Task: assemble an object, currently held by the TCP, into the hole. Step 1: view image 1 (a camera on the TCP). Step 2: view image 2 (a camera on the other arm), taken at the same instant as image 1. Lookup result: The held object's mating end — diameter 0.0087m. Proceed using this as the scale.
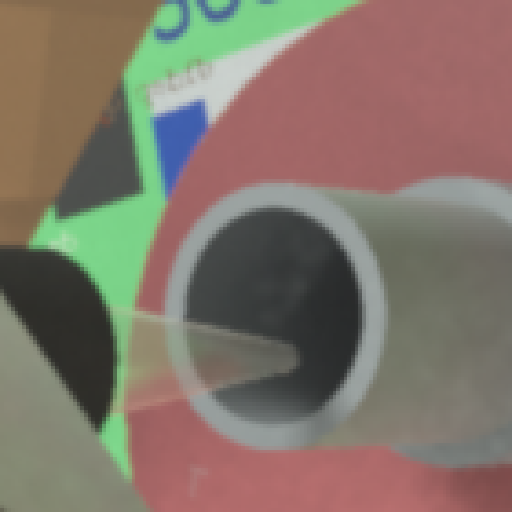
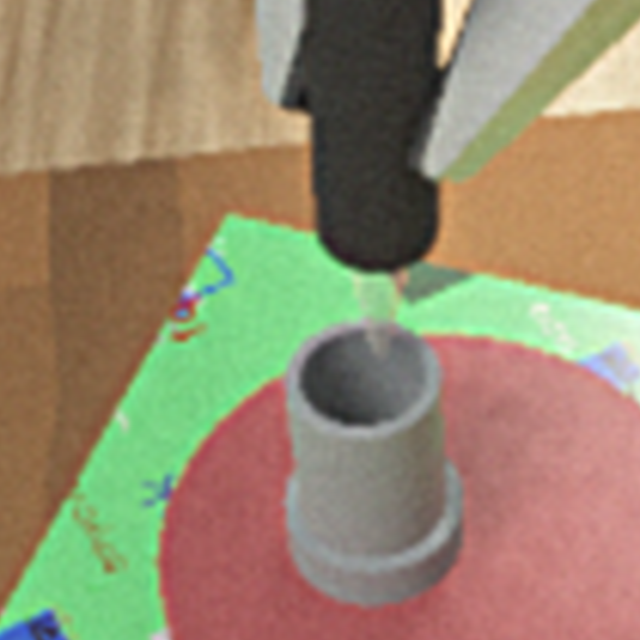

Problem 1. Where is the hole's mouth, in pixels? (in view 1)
(270, 315)
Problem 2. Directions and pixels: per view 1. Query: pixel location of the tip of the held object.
(288, 357)
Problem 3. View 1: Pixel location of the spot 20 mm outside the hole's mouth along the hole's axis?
(93, 310)
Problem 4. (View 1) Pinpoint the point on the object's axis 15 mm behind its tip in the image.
(141, 359)
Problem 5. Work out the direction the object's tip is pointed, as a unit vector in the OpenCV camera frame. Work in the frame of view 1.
[0.72, 0.04, 0.69]
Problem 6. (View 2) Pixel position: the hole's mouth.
(362, 377)
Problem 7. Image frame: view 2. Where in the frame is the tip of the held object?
(380, 350)
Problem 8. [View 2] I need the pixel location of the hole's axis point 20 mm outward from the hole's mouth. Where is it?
(352, 265)
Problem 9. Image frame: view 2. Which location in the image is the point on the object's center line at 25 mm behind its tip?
(377, 222)
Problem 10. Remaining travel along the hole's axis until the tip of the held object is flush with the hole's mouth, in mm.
1 mm
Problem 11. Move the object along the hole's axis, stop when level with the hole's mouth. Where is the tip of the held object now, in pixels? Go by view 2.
(380, 357)
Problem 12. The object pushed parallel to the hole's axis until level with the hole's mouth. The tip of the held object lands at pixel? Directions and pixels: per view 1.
(298, 357)
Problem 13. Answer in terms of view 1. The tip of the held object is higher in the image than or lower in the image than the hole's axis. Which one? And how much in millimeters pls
3 mm lower
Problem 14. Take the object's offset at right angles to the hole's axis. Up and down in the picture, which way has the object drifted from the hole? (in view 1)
Down
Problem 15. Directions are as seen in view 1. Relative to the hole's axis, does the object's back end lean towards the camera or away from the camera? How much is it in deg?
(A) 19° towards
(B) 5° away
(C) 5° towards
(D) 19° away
B
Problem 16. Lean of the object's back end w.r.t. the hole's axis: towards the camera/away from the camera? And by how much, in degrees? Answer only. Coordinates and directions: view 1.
5° away
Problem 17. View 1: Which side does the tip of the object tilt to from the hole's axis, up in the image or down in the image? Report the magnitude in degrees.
1° up
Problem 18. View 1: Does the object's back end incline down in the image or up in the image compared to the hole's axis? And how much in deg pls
1° down
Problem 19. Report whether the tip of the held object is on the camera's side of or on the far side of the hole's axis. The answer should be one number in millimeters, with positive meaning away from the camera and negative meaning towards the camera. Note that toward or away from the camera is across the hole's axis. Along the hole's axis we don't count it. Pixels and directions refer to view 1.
-2
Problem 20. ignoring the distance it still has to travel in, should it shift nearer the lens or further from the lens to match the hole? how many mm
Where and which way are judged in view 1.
further from the lens, 2 mm
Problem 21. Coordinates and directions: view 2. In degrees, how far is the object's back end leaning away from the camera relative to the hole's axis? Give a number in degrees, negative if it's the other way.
-5
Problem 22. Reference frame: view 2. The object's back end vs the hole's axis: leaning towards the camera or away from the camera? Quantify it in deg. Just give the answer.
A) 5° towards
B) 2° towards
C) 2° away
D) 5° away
A
